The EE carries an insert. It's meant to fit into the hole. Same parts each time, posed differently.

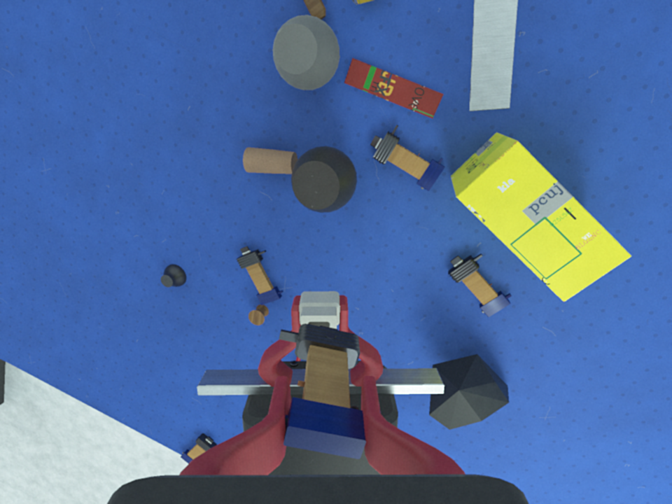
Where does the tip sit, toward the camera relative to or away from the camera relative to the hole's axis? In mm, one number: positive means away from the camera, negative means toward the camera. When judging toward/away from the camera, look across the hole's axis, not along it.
-3.0
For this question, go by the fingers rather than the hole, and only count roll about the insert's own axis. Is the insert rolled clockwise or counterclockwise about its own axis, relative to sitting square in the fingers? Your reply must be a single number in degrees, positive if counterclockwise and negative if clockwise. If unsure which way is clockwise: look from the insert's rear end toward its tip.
-14
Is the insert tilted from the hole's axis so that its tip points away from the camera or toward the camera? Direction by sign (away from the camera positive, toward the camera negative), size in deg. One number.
0
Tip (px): (328, 329)
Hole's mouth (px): (318, 324)
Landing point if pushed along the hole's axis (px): (328, 319)

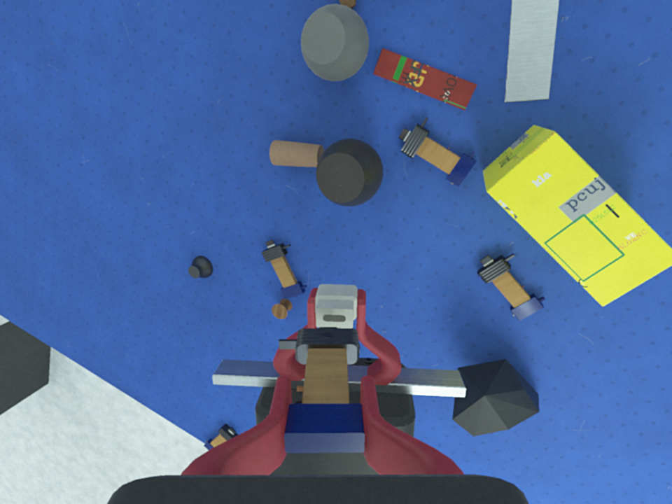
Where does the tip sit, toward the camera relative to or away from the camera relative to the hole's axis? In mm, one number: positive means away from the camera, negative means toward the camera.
3.4
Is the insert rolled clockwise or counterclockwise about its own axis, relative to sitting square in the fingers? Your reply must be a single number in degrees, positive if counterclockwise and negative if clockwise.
0
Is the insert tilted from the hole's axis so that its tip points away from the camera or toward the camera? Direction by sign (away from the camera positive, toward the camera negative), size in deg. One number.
1
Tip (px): (328, 329)
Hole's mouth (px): (334, 318)
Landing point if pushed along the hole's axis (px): (329, 324)

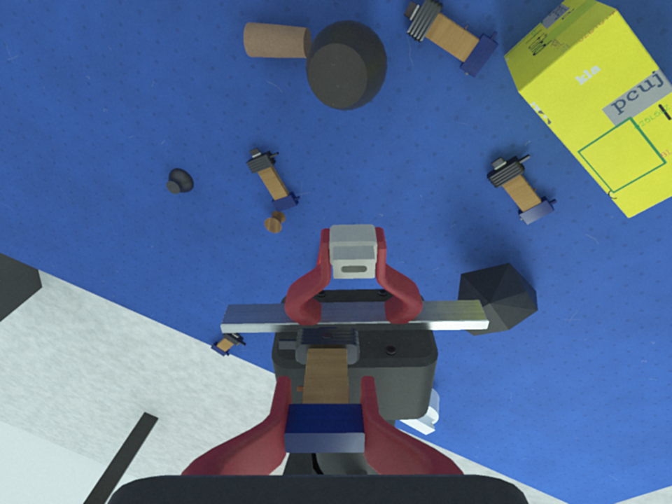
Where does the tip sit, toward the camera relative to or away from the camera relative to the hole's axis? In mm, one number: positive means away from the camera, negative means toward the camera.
32.5
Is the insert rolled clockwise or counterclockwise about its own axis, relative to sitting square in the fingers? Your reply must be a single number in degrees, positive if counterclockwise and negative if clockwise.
0
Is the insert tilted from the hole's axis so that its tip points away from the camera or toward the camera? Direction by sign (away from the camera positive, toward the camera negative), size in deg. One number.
18
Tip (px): (328, 329)
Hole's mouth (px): (354, 269)
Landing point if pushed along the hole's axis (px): (328, 324)

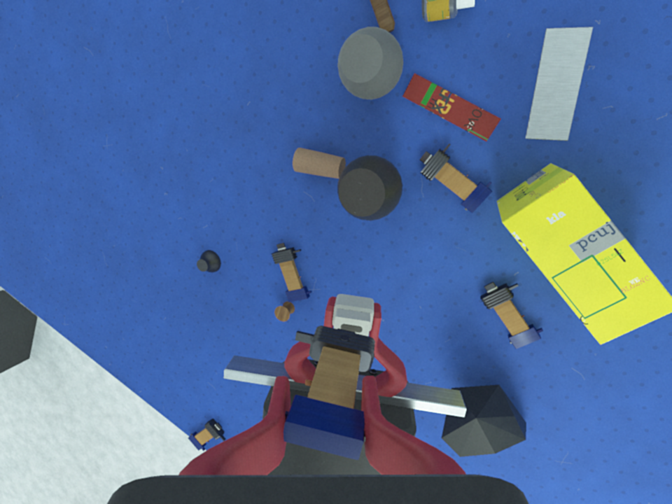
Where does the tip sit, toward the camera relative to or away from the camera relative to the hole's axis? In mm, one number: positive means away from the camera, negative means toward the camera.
-3.8
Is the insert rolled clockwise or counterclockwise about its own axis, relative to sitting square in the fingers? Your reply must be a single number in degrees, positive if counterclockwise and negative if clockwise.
-10
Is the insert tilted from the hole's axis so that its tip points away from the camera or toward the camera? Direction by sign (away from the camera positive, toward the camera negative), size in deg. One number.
0
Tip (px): (346, 332)
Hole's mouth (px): (351, 328)
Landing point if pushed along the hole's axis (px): (347, 320)

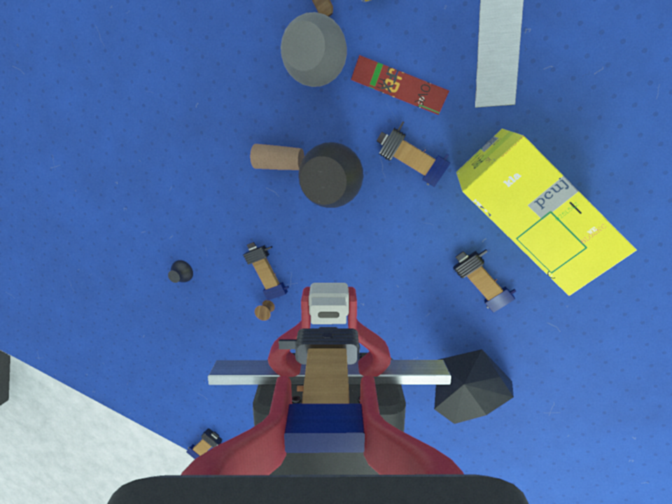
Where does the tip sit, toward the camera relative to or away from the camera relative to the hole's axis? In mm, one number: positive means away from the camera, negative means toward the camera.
0.0
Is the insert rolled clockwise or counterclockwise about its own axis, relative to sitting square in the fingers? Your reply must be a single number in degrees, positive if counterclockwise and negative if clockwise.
0
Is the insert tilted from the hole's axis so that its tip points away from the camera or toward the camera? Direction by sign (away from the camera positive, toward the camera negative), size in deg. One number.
0
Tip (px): (328, 329)
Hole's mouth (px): (328, 314)
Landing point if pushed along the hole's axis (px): (328, 314)

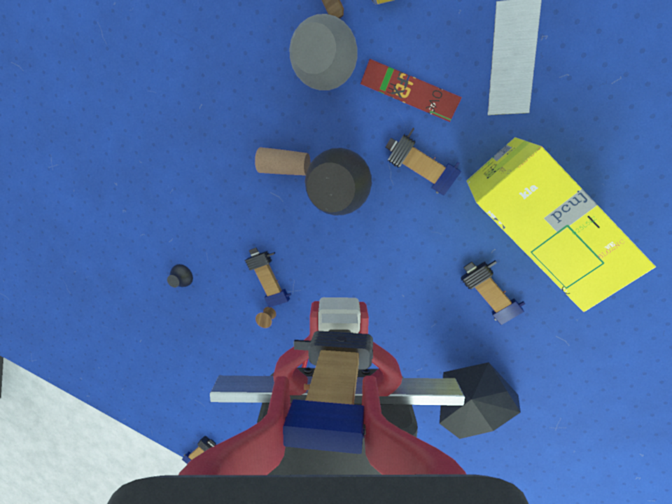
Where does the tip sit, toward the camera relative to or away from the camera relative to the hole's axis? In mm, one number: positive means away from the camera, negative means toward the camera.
-0.7
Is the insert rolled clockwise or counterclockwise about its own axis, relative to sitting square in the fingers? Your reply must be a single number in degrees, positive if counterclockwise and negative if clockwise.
0
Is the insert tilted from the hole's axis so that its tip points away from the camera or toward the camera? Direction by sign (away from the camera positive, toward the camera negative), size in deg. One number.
3
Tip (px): (344, 333)
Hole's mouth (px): (339, 332)
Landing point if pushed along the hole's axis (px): (344, 331)

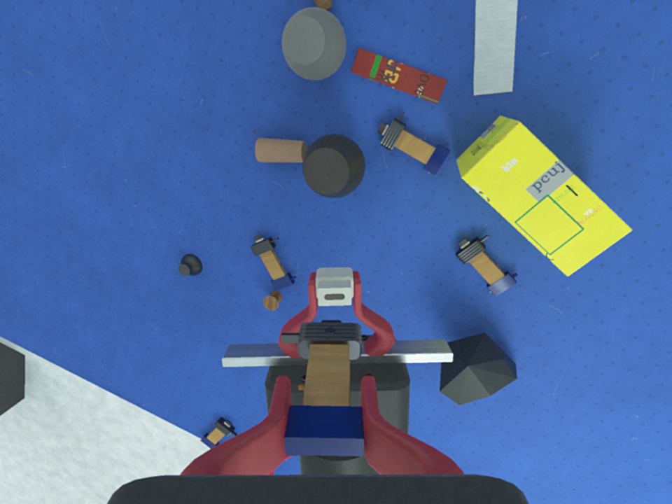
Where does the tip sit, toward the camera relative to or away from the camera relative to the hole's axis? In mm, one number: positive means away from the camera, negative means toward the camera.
-0.6
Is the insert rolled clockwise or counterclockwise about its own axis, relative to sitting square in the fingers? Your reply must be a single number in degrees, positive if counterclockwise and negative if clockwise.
0
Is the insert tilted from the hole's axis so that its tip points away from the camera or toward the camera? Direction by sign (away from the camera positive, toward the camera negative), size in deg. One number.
-4
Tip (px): (331, 321)
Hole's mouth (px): (334, 296)
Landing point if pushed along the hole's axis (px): (332, 295)

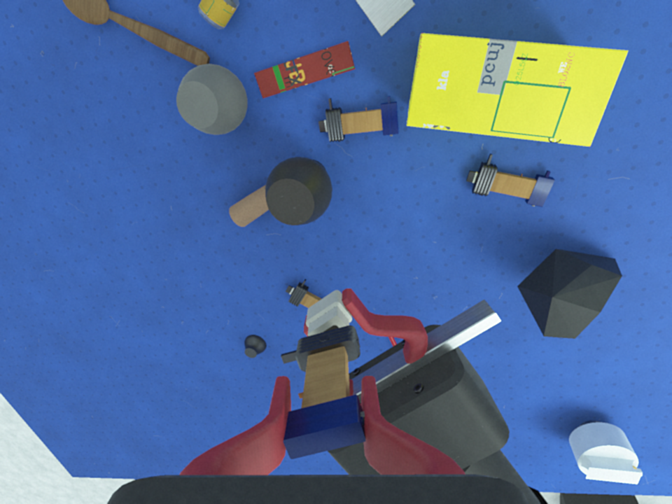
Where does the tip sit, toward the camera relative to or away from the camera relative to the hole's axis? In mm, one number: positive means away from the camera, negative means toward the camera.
-0.1
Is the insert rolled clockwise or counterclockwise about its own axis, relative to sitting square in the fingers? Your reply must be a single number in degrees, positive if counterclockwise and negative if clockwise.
17
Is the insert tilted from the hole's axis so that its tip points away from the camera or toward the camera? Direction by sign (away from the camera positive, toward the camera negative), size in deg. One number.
2
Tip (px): (328, 332)
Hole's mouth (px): (328, 332)
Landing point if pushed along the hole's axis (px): (328, 332)
